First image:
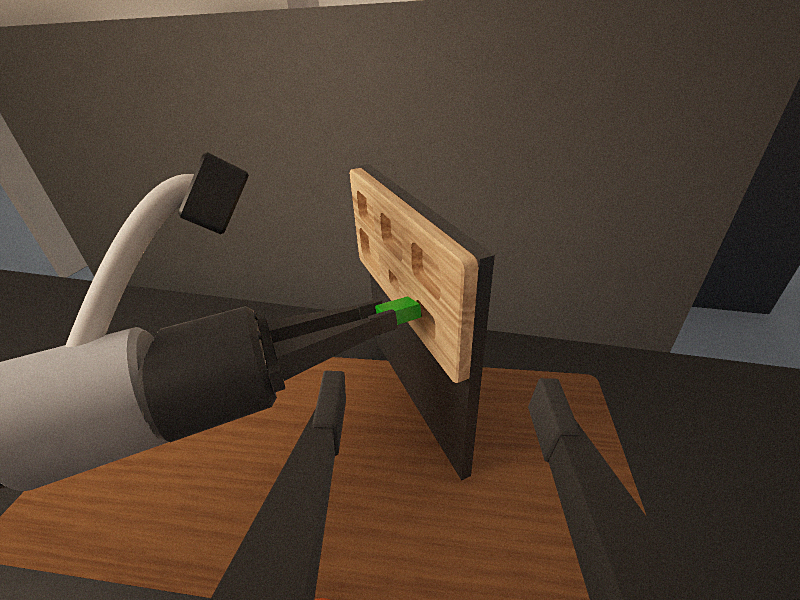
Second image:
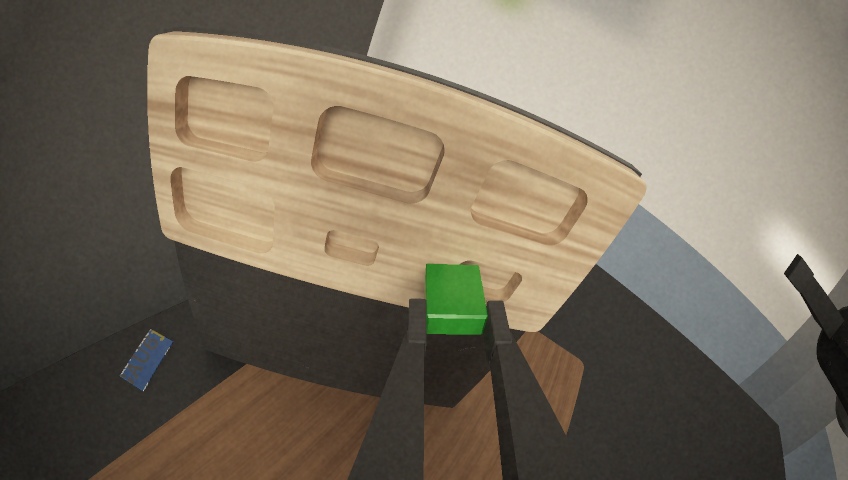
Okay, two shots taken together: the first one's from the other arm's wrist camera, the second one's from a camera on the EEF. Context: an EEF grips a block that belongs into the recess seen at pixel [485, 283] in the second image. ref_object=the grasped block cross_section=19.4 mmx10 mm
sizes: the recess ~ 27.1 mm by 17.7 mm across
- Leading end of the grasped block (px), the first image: (415, 306)
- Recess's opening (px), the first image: (425, 319)
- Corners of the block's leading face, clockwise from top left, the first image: (409, 296), (420, 303), (422, 316), (410, 308)
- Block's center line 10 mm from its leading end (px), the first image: (401, 310)
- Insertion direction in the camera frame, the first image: [0.91, -0.27, 0.31]
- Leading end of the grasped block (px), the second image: (451, 272)
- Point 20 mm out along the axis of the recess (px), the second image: (492, 323)
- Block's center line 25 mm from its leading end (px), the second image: (455, 326)
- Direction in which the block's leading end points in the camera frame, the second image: [0.00, -0.61, 0.79]
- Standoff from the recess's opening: 0.2 mm
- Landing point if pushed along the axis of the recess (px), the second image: (451, 272)
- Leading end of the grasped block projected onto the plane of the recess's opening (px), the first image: (415, 306)
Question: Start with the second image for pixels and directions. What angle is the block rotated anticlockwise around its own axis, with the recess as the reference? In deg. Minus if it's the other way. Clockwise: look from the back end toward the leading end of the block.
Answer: +16
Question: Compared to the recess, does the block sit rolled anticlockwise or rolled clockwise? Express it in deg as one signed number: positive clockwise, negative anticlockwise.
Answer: -16
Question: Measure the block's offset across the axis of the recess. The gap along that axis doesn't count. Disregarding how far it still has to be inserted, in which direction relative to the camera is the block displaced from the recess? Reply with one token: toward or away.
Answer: toward
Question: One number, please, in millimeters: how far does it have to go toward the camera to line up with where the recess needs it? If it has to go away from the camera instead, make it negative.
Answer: -8.0 mm
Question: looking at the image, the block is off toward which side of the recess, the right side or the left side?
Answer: the left side
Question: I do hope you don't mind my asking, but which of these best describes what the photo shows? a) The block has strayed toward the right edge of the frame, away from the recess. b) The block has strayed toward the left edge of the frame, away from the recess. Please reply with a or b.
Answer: b
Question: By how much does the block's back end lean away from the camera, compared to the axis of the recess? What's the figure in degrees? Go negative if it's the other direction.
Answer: 0
